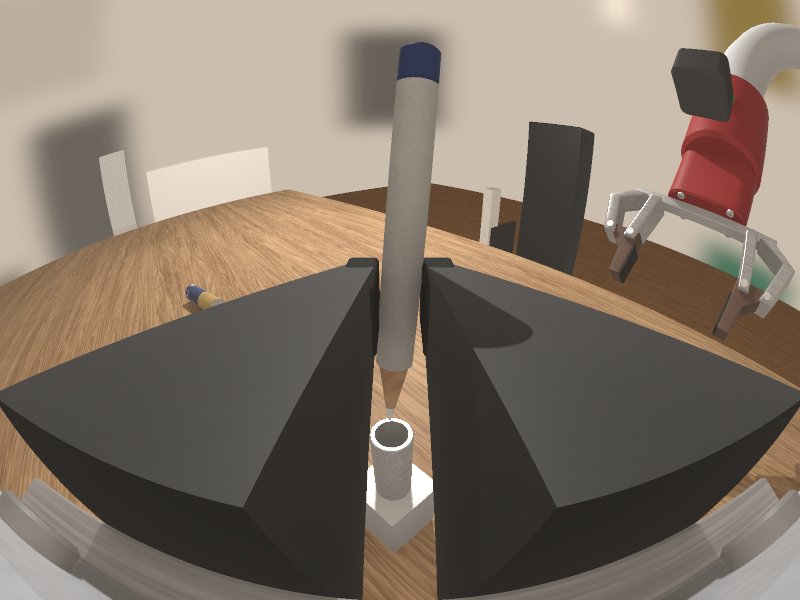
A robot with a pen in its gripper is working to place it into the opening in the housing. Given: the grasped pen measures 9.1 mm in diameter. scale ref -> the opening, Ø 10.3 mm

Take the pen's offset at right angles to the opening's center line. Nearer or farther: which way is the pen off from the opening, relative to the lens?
Nearer
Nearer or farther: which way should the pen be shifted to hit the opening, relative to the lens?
Farther
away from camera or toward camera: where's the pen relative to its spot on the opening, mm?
toward camera, 1.3 mm
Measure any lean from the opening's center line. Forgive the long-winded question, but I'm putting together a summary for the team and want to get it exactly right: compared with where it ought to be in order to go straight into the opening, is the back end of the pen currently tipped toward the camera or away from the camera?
Away
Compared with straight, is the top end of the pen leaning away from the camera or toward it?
Away
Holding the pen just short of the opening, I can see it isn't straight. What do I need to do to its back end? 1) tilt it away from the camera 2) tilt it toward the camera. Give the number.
2
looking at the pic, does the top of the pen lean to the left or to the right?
right
